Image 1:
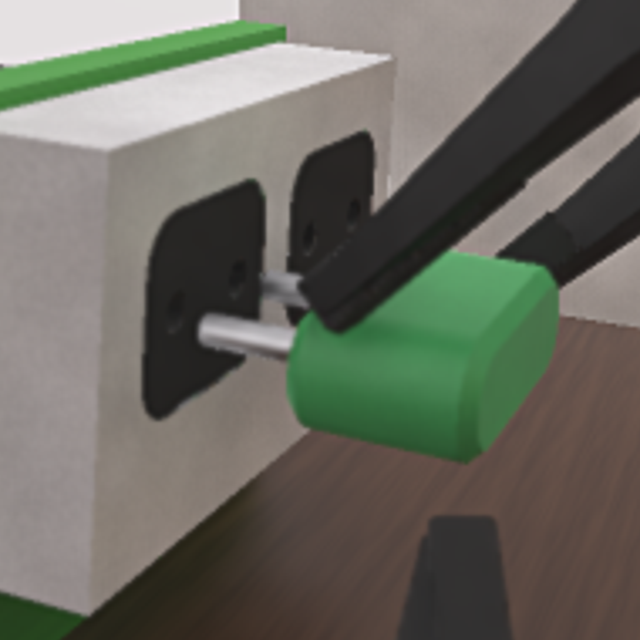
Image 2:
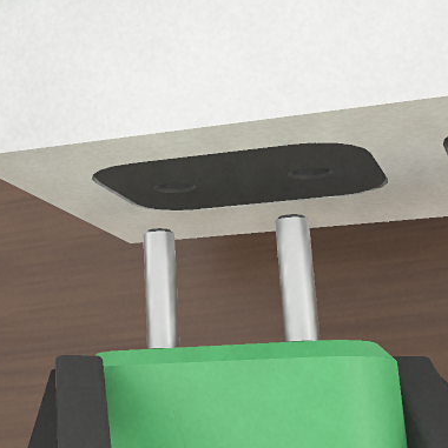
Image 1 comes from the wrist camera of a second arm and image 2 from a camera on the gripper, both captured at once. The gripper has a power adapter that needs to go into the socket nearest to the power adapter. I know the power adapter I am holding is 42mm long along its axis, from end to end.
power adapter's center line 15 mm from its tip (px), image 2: x=230, y=337
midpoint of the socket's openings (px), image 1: x=208, y=294
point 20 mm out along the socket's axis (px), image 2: x=251, y=331
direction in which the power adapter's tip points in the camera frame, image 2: [0.00, -0.92, 0.38]

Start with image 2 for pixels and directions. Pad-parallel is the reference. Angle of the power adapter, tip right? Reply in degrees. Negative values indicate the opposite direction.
0
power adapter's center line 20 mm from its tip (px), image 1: x=367, y=331
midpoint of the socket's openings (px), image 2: x=240, y=181

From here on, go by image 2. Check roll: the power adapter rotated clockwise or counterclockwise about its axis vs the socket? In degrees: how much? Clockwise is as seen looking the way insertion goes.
4° counterclockwise

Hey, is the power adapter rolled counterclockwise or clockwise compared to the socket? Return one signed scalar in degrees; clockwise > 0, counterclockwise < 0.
-4

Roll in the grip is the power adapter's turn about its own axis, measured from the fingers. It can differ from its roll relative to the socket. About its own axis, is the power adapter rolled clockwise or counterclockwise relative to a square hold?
counterclockwise
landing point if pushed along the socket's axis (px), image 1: x=199, y=298

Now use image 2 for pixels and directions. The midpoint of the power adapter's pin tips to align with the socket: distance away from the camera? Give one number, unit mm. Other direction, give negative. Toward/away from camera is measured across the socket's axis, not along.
-1

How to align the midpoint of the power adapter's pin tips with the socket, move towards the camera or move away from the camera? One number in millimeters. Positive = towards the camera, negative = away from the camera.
1
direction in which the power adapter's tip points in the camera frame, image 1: [-0.93, -0.11, 0.36]
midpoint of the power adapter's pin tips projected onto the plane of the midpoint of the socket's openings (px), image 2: x=220, y=182
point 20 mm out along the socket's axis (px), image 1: x=336, y=318
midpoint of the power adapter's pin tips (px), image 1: x=235, y=305
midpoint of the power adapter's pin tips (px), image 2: x=223, y=224
